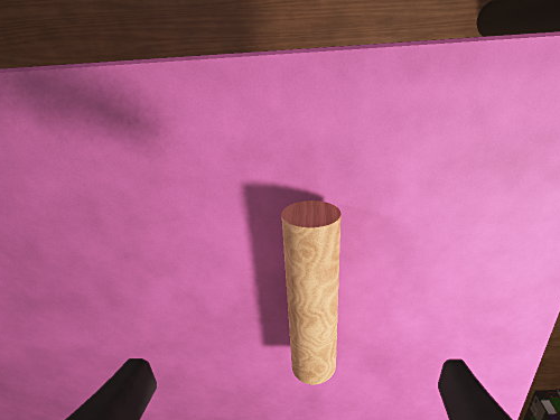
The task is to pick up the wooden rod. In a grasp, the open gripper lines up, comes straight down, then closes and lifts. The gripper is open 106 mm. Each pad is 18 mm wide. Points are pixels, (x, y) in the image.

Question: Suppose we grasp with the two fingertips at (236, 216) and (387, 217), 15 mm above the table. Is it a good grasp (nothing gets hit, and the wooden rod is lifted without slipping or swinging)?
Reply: Yes
